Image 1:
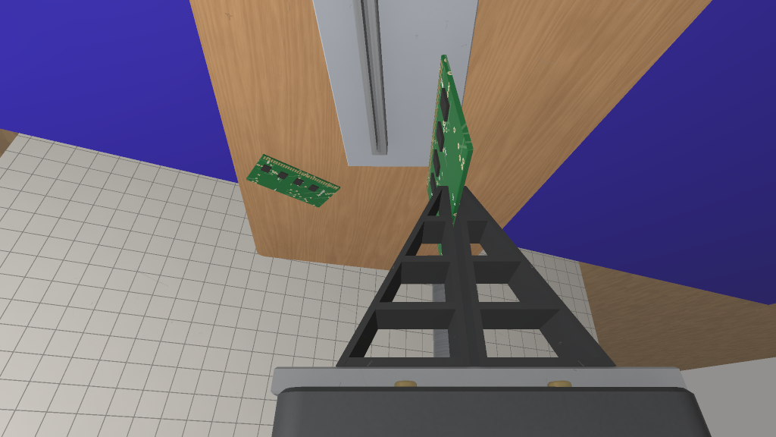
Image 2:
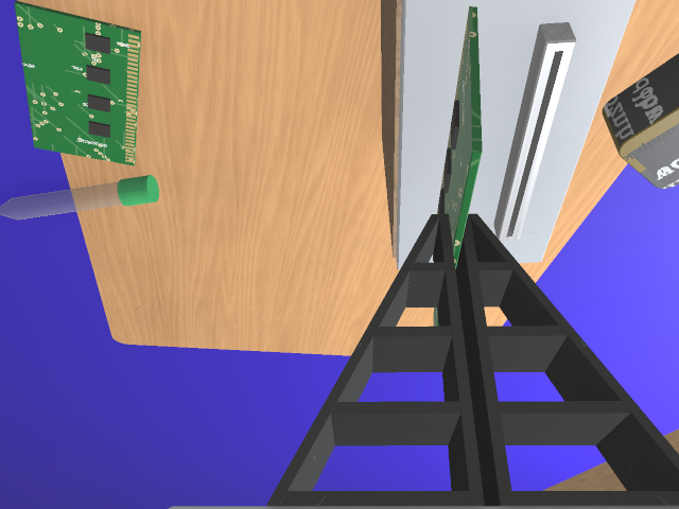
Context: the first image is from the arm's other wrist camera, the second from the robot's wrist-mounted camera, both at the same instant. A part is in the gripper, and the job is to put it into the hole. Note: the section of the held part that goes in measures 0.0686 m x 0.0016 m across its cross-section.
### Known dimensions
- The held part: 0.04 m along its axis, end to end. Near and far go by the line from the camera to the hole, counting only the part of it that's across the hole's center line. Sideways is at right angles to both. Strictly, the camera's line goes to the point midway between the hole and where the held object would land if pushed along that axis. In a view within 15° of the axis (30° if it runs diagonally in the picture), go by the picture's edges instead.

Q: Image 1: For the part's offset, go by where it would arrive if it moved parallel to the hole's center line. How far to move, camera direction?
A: 15.8 mm toward the camera.
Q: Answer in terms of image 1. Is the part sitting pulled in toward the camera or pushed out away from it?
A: Pushed out away from the camera, 15.8 mm.
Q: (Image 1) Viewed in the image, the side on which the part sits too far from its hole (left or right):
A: Right
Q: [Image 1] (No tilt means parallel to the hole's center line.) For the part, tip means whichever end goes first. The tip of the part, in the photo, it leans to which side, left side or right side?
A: left
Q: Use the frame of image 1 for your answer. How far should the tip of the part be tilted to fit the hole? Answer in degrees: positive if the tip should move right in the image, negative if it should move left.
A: +8°
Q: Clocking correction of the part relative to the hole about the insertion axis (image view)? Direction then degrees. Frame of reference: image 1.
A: CCW 2 deg
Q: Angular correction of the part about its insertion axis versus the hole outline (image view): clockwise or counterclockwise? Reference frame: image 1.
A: counterclockwise
